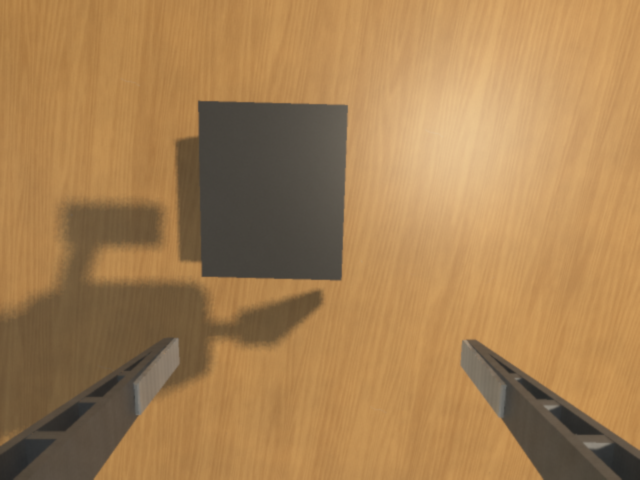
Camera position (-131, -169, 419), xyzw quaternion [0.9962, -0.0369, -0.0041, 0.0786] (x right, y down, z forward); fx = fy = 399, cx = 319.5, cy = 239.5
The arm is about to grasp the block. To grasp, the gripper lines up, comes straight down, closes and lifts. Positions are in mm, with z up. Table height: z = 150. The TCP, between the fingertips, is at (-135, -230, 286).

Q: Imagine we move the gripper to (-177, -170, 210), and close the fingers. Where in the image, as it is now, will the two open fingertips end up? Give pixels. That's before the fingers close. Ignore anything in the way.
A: (136, 183) and (327, 184)

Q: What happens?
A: A finger hits the block on the way in.

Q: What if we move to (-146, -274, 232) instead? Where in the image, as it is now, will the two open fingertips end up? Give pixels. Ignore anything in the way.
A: (207, 388) and (404, 389)

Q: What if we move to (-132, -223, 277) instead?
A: (195, 321) and (460, 323)
